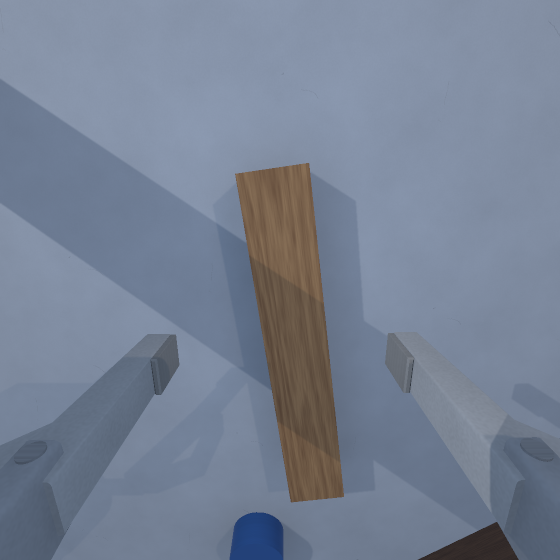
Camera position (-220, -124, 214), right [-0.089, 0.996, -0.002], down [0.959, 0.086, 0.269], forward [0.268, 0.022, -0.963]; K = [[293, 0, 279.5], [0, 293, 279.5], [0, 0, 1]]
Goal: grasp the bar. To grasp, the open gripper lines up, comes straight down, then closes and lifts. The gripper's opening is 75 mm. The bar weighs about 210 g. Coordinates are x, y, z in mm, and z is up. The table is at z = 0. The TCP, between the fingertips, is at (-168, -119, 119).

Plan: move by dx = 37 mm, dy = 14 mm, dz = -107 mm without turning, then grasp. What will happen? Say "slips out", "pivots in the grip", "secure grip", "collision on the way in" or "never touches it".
secure grip

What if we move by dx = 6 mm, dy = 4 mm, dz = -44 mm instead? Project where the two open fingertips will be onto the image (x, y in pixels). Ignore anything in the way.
(215, 317) and (362, 316)

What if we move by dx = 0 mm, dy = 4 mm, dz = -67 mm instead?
(223, 292) and (352, 291)

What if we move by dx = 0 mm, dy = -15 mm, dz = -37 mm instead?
(172, 309) and (329, 308)
